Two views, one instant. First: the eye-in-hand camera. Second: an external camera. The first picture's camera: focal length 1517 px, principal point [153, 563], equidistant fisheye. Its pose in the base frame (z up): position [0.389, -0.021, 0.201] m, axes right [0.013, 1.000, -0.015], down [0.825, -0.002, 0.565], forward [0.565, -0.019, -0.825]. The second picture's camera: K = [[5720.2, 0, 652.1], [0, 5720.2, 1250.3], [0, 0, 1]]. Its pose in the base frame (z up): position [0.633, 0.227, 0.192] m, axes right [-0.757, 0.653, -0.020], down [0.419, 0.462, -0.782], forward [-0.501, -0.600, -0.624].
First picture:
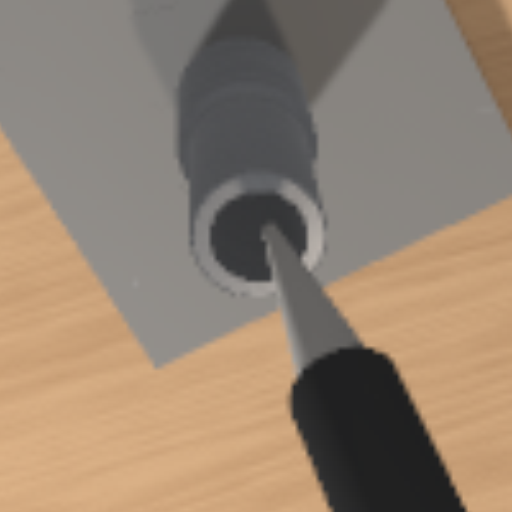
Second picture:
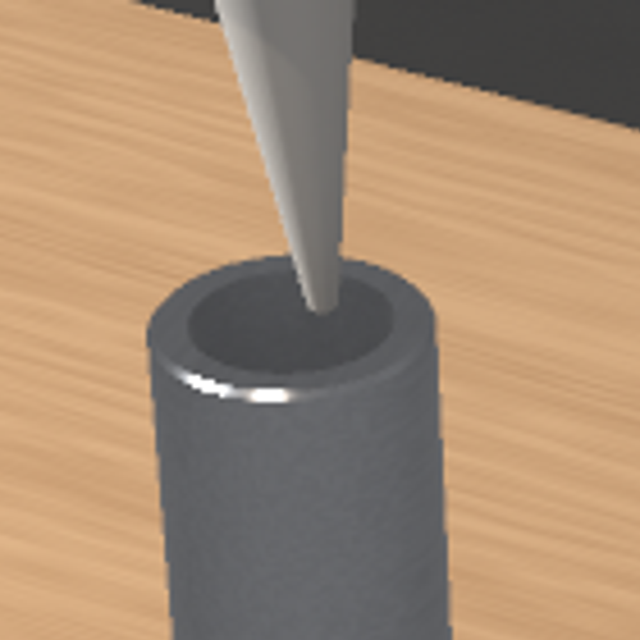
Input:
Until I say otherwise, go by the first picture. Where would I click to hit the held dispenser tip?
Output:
[269, 230]
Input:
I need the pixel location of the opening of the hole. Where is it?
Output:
[258, 236]
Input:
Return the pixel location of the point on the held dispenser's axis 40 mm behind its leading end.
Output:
[368, 445]
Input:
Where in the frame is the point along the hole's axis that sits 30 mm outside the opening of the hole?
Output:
[272, 344]
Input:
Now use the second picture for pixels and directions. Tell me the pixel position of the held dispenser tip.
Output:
[322, 301]
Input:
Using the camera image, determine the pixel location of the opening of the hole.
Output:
[291, 321]
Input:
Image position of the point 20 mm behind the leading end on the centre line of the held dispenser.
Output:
[291, 47]
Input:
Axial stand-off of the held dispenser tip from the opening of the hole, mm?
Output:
1.3 mm
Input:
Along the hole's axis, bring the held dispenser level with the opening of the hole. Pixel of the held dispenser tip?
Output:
[324, 320]
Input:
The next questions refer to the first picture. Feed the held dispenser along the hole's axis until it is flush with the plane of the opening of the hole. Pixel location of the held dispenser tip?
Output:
[269, 226]
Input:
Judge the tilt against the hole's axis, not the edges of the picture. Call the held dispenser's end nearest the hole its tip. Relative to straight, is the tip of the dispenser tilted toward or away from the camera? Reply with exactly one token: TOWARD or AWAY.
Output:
TOWARD
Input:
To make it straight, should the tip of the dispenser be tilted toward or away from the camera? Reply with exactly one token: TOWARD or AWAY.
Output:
AWAY
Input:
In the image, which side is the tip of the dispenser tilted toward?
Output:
Left
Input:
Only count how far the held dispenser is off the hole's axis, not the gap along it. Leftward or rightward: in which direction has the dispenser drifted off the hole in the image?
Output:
Rightward
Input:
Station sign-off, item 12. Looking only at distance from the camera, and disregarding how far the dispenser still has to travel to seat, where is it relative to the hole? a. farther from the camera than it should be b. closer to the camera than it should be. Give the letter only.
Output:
b
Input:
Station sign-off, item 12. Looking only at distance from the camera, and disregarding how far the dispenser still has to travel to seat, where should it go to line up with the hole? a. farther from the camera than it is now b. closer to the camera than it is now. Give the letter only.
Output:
a
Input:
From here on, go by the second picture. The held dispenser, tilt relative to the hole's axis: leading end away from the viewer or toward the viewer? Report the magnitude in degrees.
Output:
Away, 16.8°
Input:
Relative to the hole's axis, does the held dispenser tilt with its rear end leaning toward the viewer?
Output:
Yes
